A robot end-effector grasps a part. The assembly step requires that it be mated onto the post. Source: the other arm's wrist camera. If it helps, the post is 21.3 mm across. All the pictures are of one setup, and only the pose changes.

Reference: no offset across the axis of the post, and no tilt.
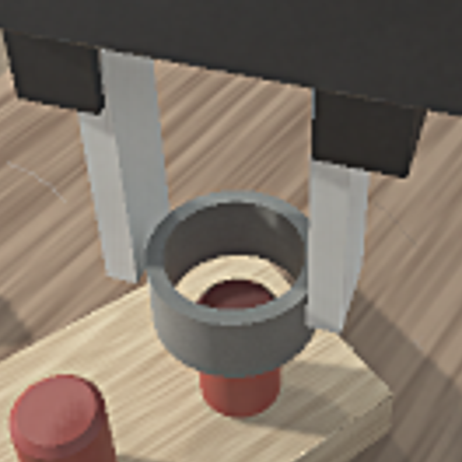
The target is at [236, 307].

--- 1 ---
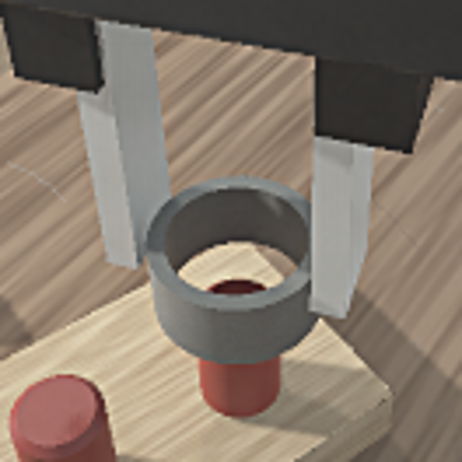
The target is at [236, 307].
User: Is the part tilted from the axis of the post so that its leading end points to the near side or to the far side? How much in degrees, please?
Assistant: 0°
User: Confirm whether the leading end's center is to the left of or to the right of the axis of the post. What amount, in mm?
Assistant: right, 0.8 mm
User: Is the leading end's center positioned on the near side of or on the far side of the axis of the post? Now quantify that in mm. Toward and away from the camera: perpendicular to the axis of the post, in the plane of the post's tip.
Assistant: near side, 0.3 mm
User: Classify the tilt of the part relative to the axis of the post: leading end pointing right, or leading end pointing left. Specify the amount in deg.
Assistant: 0°
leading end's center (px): [239, 293]
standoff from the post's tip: 5.3 mm

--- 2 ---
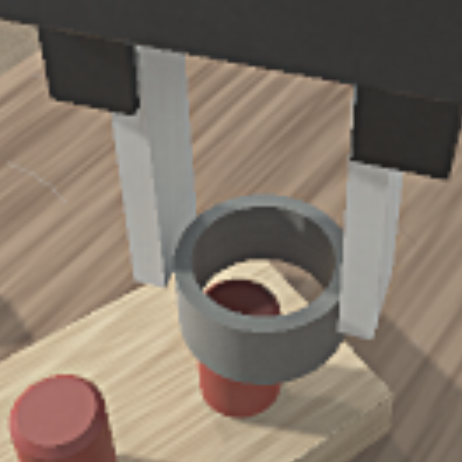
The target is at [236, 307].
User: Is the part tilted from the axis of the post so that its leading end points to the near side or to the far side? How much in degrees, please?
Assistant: 0°
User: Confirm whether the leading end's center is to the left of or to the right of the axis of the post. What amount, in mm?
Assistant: right, 6.4 mm
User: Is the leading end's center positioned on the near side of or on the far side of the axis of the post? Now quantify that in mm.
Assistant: near side, 2.6 mm
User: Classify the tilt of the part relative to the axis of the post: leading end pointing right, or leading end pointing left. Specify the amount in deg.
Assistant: left, 1°
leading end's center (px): [263, 312]
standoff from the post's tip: 1.0 mm

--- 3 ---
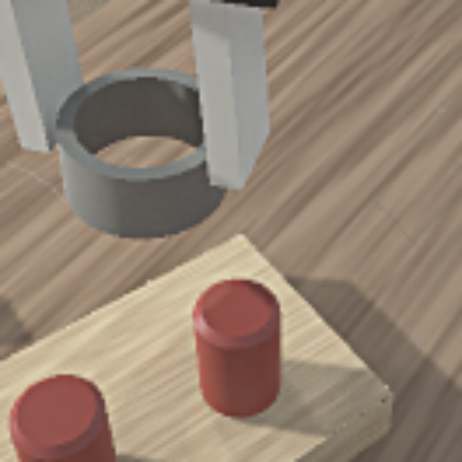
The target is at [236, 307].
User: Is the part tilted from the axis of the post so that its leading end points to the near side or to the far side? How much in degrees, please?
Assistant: 0°
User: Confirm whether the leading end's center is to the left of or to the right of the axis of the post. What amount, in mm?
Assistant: left, 18.8 mm
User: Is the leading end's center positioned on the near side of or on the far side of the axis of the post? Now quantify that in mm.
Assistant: far side, 27.1 mm
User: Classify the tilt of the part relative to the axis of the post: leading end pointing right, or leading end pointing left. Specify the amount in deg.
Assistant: left, 3°
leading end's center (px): [147, 179]
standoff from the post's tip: 19.3 mm

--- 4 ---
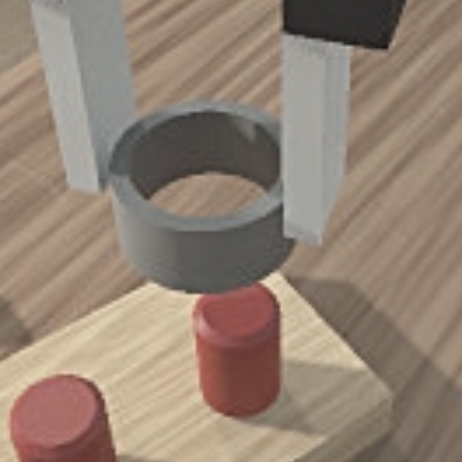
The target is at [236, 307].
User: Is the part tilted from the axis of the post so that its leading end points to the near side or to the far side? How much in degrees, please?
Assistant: 0°
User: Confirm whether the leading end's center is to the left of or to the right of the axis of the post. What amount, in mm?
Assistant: left, 5.0 mm
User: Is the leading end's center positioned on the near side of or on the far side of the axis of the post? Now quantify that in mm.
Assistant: far side, 1.6 mm
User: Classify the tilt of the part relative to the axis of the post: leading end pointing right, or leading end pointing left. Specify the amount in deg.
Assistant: 0°
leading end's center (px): [209, 224]
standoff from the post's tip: 27.8 mm

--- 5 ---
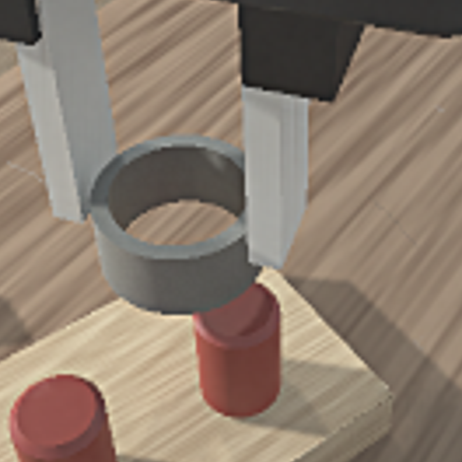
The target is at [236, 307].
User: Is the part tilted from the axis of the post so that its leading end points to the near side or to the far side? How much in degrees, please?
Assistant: 0°
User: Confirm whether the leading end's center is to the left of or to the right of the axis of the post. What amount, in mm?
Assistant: left, 11.6 mm
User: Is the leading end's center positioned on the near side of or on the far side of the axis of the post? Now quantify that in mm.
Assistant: far side, 11.7 mm
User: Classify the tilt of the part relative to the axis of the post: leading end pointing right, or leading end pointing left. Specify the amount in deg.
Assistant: 0°
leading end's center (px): [184, 249]
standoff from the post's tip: 9.2 mm

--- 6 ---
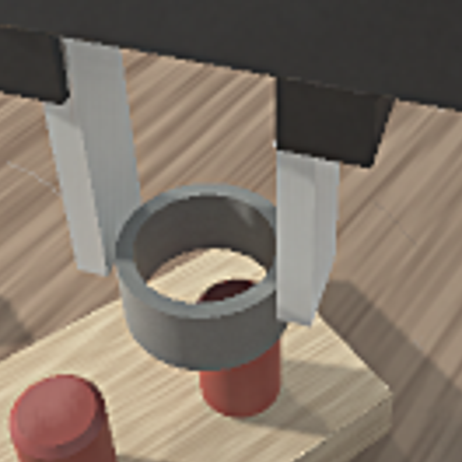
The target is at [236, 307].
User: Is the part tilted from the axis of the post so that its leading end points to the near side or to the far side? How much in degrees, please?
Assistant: 0°
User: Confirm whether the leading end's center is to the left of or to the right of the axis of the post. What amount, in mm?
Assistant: left, 6.5 mm
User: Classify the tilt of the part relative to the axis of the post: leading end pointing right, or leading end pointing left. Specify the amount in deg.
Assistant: 0°
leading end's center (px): [209, 300]
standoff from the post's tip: 2.9 mm

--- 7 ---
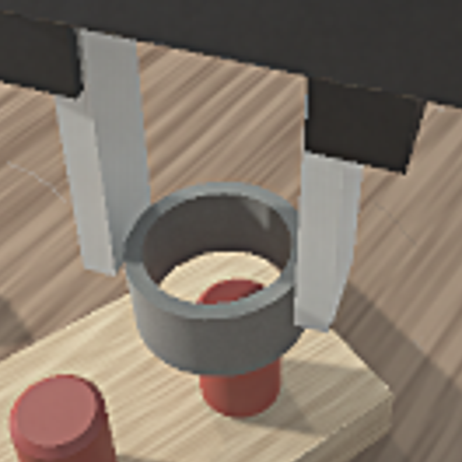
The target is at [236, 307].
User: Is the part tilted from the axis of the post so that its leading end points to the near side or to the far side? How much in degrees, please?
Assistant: near side, 2°
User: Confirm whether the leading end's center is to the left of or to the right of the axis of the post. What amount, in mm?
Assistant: left, 3.1 mm
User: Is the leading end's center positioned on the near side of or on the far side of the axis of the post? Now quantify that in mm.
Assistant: near side, 6.5 mm
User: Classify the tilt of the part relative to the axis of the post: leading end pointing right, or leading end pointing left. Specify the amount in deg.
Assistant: right, 2°
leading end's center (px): [223, 303]
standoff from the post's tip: 9.7 mm
